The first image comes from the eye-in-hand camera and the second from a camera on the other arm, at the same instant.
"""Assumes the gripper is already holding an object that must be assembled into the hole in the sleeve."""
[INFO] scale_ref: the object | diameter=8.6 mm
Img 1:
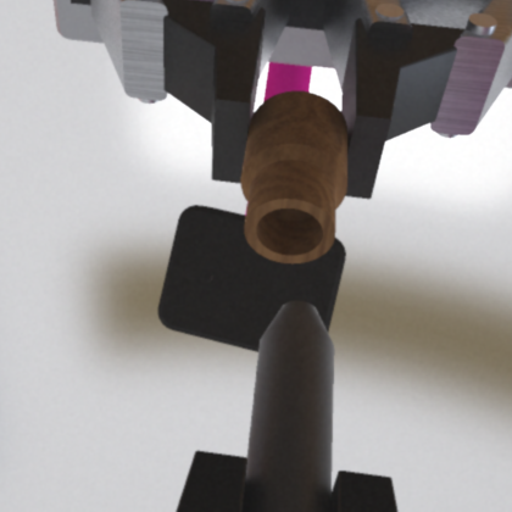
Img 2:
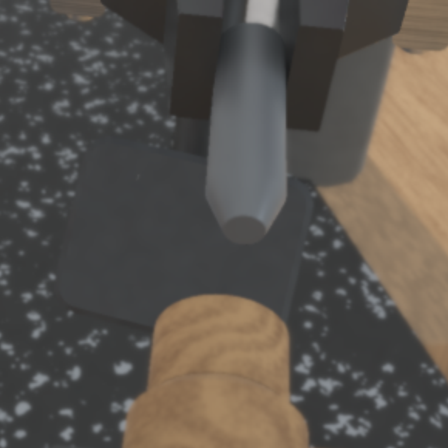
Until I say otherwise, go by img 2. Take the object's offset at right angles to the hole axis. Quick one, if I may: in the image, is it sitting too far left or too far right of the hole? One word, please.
right

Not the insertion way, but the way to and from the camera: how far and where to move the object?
1.0 mm closer to the camera

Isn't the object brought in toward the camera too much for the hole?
No

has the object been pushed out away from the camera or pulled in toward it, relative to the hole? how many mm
pushed out away from the camera, 1.0 mm
